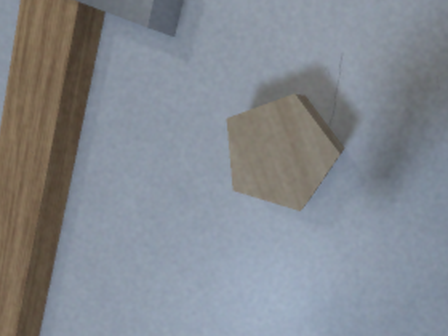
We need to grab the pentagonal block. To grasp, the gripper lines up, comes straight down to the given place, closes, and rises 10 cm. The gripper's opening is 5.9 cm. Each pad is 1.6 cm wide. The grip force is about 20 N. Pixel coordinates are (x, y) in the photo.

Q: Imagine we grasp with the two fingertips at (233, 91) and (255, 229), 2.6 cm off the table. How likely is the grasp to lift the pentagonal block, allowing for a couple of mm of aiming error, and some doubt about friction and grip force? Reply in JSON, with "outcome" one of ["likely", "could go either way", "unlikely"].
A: {"outcome": "likely"}
